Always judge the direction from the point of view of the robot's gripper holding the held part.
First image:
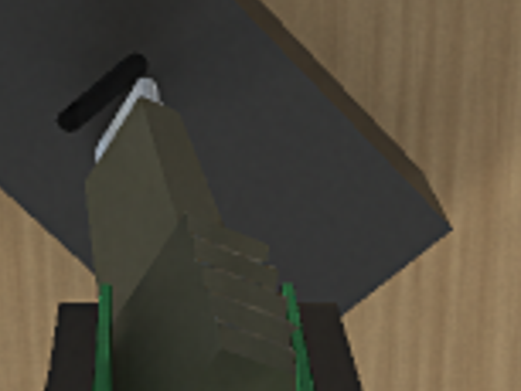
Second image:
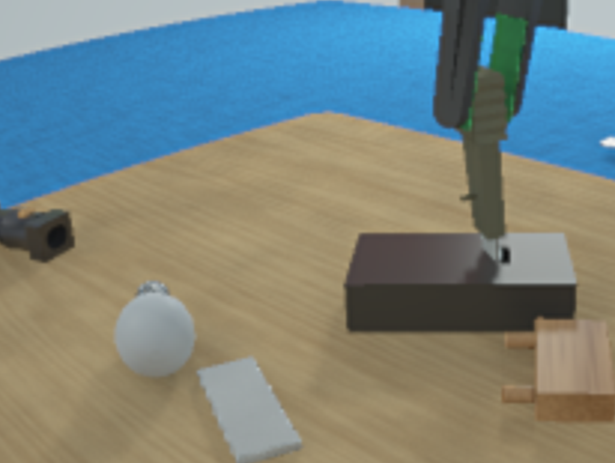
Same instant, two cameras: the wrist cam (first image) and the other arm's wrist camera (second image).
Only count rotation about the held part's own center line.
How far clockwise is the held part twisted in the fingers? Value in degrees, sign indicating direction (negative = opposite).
30
